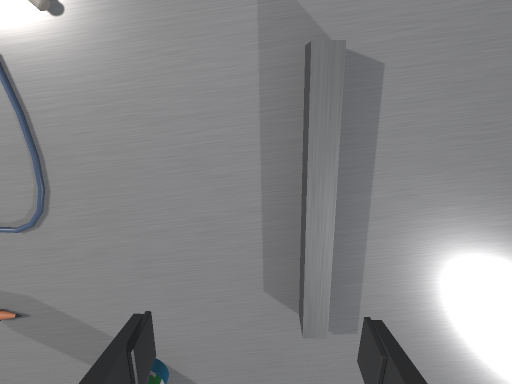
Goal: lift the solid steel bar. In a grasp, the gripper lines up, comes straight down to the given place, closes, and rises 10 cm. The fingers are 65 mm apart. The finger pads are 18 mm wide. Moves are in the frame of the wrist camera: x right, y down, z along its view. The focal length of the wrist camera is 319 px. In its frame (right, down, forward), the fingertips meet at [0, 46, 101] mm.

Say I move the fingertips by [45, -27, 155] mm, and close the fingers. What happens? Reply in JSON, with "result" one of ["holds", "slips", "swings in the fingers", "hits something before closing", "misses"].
{"result": "holds"}

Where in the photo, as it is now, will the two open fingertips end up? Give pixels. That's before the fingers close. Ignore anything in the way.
[271, 214] and [352, 216]

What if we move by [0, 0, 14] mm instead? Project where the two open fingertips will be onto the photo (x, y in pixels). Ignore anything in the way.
[166, 316] and [347, 320]

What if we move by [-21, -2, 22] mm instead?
[118, 303] and [286, 308]

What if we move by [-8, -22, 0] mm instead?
[130, 264] and [335, 269]

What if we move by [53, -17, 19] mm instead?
[311, 265] and [484, 269]

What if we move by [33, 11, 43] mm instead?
[256, 316] and [401, 320]

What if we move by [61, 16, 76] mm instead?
[308, 302] and [426, 305]
